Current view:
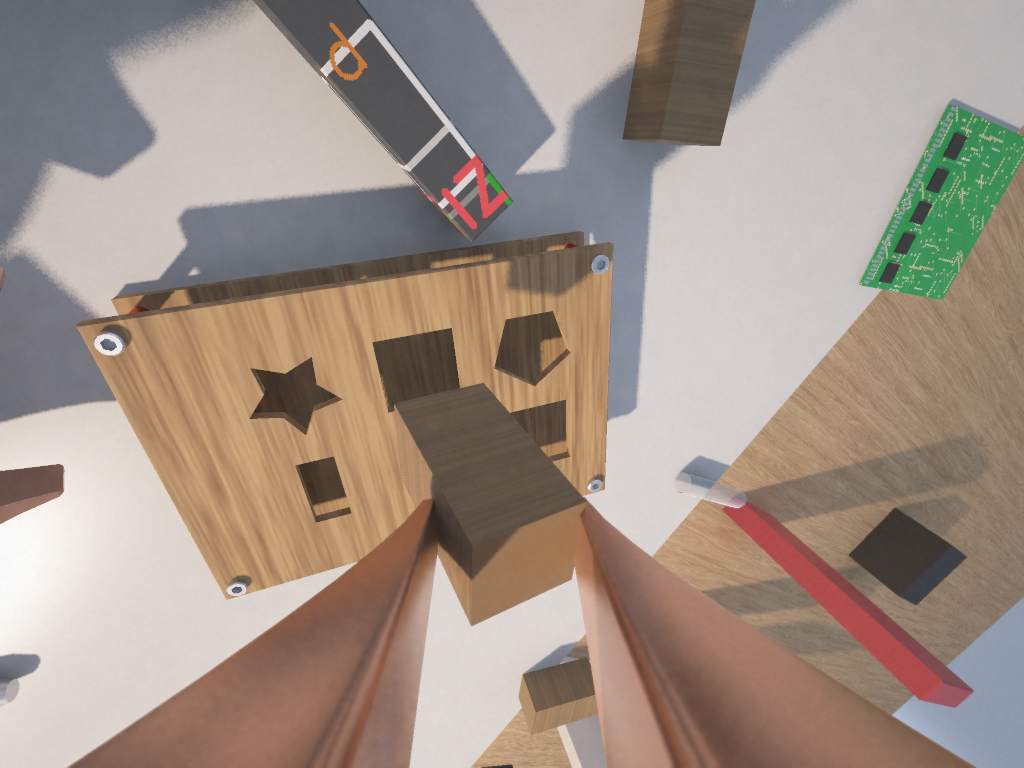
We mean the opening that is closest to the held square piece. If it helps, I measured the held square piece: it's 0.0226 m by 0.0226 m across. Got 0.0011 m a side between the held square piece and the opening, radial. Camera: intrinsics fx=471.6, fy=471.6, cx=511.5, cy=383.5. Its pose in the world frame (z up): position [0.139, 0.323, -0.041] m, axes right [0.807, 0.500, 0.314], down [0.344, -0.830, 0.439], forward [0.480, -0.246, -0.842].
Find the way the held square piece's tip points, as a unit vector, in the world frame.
[-0.20, -0.01, -0.98]

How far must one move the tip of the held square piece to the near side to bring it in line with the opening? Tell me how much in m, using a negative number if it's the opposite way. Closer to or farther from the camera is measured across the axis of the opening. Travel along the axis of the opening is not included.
-0.0002

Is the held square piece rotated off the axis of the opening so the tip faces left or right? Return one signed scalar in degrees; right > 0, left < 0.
-8

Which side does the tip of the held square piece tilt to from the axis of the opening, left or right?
left

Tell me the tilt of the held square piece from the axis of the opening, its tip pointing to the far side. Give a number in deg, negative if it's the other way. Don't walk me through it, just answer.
-8

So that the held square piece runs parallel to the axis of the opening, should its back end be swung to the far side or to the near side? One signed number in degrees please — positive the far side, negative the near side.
-8

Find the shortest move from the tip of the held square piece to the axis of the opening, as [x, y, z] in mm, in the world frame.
[0.1, -0.1, 0.0]

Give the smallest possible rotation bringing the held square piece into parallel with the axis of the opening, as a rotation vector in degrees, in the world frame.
[0, -11, 0]

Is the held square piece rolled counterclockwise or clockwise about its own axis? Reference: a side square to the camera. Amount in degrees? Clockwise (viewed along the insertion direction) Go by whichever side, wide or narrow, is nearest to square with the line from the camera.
24° clockwise

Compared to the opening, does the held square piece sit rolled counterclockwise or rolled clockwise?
clockwise

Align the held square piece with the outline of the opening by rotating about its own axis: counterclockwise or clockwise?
counterclockwise

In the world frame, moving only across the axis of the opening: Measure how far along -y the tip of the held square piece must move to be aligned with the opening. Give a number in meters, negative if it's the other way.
0.0001
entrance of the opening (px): (420, 370)
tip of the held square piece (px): (441, 430)
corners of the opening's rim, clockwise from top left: (372, 342), (453, 327), (463, 396), (388, 412)
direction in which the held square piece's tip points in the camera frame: [-0.47, -0.49, 0.73]
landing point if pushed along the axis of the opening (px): (420, 370)
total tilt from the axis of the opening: 11°
